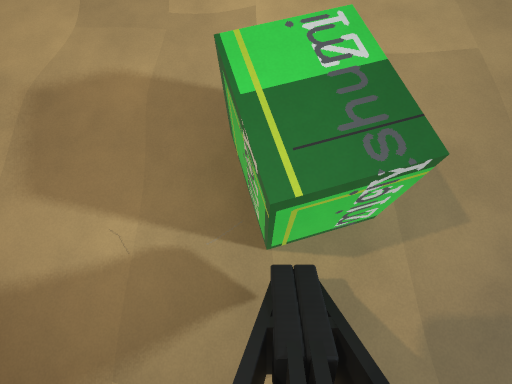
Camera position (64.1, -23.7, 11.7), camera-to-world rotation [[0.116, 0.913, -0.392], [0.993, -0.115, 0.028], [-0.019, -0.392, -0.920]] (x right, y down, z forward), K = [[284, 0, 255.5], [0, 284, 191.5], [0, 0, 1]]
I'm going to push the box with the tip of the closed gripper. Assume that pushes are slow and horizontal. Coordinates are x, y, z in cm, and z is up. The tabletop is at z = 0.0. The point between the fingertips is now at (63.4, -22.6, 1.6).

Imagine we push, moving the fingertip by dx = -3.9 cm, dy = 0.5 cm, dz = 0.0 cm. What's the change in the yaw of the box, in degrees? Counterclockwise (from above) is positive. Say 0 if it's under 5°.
-17

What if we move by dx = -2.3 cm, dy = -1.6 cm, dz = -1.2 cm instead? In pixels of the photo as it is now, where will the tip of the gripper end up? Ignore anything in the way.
(239, 234)

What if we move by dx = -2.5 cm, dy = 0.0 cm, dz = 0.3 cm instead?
(280, 212)

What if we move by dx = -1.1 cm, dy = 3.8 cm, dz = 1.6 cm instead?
(415, 229)
